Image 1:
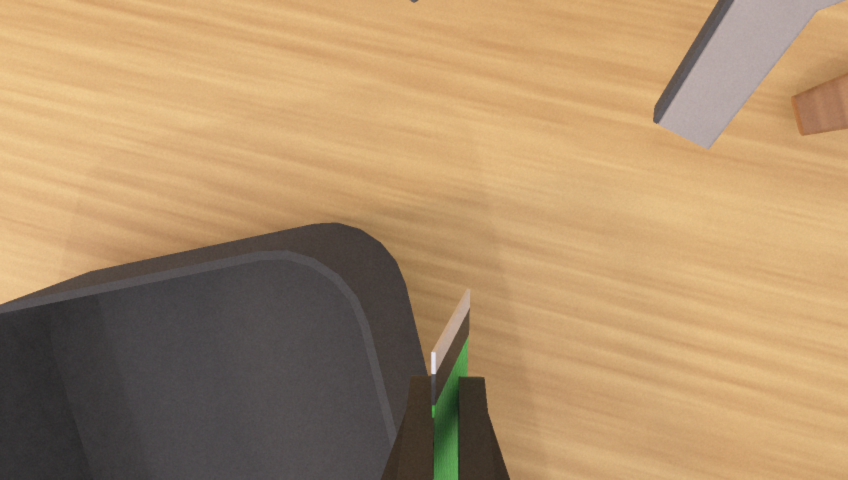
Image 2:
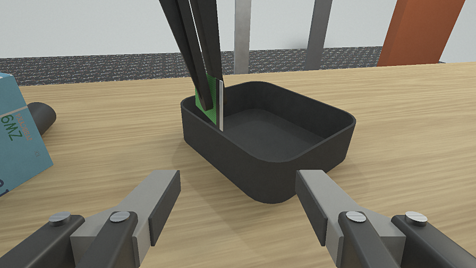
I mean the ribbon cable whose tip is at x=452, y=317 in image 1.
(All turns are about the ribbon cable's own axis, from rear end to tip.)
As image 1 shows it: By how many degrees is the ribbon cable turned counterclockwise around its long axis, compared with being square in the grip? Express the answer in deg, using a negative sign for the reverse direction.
-13
